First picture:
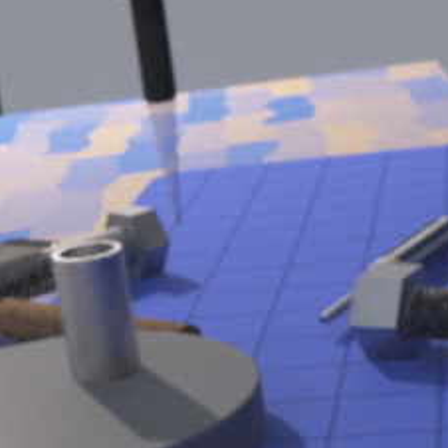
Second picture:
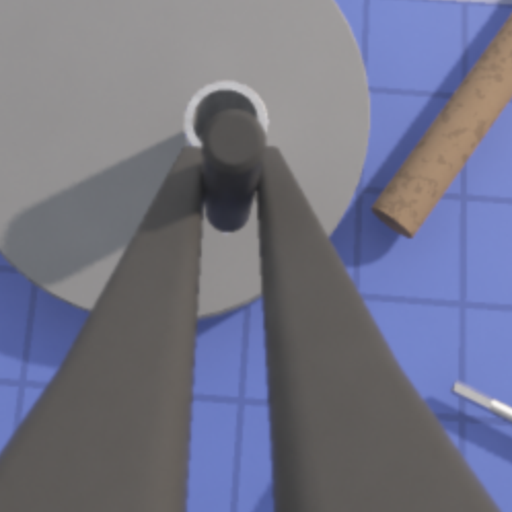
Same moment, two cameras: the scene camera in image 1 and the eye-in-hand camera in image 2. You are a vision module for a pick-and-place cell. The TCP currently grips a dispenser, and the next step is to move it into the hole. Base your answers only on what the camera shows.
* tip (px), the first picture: (178, 222)
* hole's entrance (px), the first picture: (86, 250)
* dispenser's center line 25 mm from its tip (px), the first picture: (165, 129)
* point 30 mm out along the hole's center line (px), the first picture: (68, 140)
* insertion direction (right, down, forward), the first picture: [0.13, 0.93, 0.34]
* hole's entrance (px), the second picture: (225, 121)
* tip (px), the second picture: (225, 231)
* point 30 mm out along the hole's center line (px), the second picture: (225, 88)
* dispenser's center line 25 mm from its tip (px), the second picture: (227, 216)
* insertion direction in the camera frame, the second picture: [0.00, 0.31, 0.95]
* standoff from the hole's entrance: 4.8 mm
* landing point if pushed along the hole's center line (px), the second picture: (225, 234)
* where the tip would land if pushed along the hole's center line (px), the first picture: (181, 240)
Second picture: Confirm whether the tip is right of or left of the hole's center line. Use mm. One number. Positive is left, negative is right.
-0.1
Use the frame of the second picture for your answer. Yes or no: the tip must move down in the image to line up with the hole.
no
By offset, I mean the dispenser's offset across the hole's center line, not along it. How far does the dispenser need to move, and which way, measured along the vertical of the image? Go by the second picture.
25.7 mm toward the top
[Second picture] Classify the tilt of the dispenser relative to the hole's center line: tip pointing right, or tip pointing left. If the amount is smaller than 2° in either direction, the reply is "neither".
neither
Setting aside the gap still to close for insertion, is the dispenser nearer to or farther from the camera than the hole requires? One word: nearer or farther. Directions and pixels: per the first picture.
nearer
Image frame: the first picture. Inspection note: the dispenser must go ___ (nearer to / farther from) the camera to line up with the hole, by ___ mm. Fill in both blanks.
Farther from, 4.0 mm
